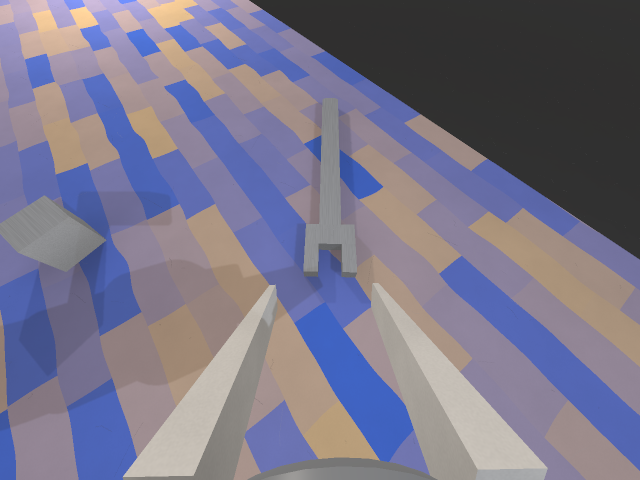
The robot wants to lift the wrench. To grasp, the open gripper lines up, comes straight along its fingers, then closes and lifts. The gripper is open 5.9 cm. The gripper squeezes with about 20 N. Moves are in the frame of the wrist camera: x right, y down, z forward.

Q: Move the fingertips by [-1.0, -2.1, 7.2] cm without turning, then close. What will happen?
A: A finger hits the wrench on the way in.

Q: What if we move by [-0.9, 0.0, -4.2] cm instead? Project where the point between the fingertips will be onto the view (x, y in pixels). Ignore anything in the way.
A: [306, 317]

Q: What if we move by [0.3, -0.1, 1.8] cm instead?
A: [327, 288]

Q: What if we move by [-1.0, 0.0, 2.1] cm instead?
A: [309, 288]
